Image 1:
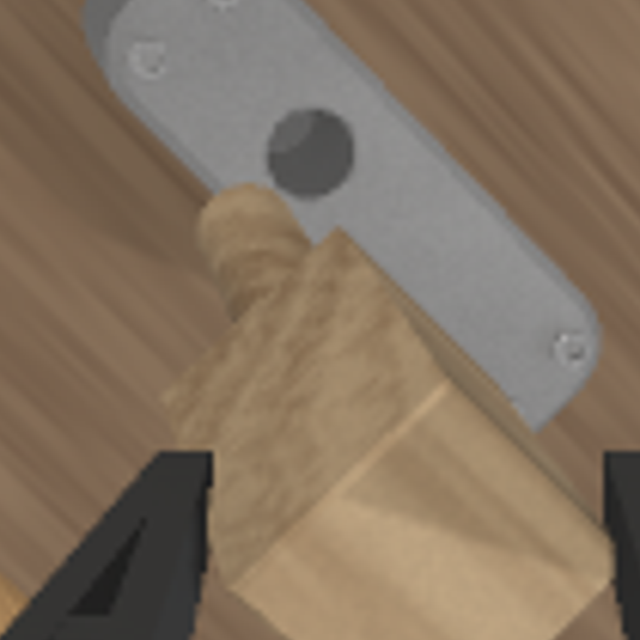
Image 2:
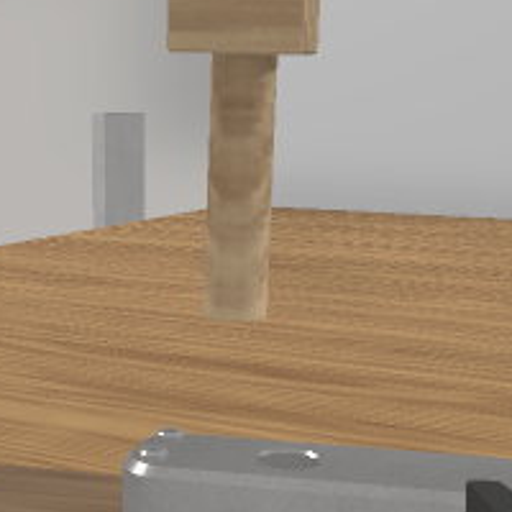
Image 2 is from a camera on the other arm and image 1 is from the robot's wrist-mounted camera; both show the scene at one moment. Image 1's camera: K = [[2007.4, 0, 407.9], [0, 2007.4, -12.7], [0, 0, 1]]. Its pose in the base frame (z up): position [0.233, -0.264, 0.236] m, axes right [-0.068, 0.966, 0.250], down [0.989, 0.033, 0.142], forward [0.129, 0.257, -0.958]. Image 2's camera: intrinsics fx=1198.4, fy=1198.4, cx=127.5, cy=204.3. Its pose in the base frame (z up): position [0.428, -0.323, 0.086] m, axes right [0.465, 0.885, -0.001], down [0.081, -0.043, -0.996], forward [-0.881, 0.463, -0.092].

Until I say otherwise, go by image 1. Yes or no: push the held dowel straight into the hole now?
No. Tilt the held dowel's tail end 3 degrees toward the top of the picture, pivoting on its tip. Move the held dowel 11 mm to the right and 1 mm toward the top of the picture. Then guide it straight in.
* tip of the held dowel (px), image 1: [245, 230]
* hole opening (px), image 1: [311, 155]
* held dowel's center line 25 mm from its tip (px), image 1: [296, 324]
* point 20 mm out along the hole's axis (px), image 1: [353, 200]
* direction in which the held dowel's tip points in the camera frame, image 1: [-0.25, -0.20, 0.95]
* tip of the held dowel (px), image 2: [234, 314]
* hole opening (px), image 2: [288, 458]
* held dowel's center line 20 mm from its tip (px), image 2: [239, 178]
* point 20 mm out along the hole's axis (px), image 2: [289, 331]
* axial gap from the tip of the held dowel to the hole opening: 24 mm
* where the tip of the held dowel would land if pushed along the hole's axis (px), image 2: [233, 473]
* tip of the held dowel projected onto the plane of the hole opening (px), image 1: [206, 172]
